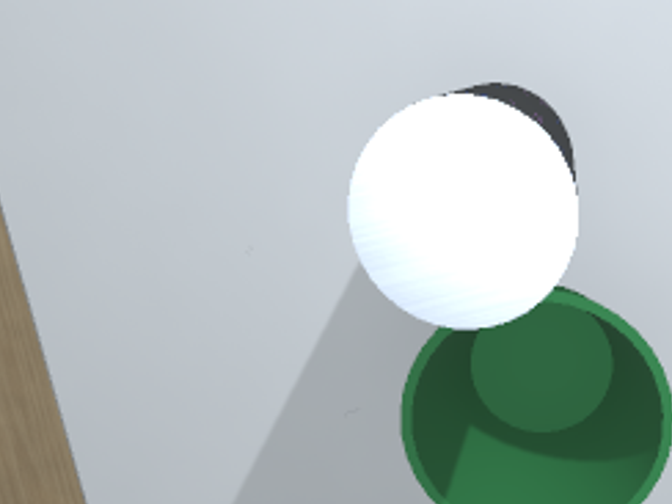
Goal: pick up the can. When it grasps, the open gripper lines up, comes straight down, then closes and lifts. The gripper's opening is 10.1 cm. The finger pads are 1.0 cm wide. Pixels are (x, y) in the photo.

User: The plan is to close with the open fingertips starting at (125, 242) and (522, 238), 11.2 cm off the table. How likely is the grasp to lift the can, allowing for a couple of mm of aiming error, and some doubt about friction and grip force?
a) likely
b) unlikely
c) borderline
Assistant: b
